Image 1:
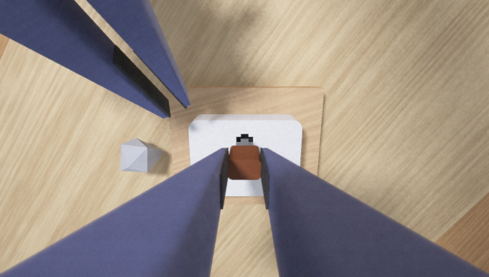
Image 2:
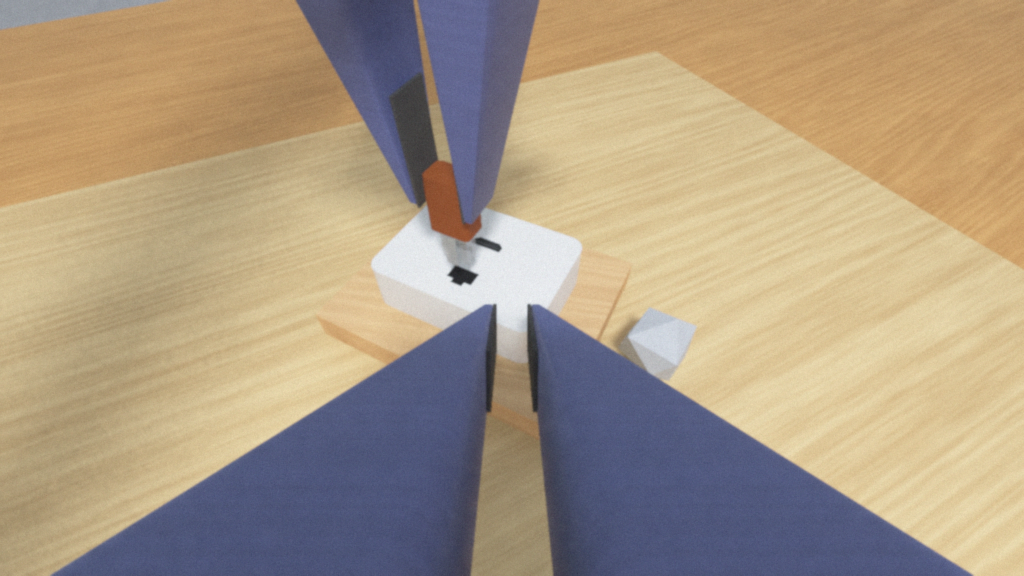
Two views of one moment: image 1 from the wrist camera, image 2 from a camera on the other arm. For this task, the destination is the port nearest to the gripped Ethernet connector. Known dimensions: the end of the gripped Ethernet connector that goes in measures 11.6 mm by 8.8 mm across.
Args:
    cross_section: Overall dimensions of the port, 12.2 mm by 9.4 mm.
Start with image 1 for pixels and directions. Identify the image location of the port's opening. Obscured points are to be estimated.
(244,141)

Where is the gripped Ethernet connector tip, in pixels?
(244,146)

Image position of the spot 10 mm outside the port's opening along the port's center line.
(244,145)

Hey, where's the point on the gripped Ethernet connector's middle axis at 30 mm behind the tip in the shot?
(244,163)

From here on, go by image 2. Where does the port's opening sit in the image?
(462,275)

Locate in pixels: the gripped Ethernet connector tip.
(460,255)

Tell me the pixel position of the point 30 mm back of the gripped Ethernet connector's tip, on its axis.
(452,196)

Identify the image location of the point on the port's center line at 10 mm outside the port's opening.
(460,258)

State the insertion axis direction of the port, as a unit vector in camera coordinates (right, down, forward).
[0.00, 0.65, 0.76]

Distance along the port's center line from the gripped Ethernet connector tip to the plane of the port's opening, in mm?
11.9 mm

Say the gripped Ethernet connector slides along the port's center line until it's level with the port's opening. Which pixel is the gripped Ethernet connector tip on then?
(462,275)

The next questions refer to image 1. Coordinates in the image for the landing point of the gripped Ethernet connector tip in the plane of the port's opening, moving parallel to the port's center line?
(244,141)
